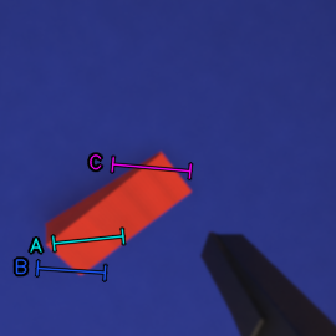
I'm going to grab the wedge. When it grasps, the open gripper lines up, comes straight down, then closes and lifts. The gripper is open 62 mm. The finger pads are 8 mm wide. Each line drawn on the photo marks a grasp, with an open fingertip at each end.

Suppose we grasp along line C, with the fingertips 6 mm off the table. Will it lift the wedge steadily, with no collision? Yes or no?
No
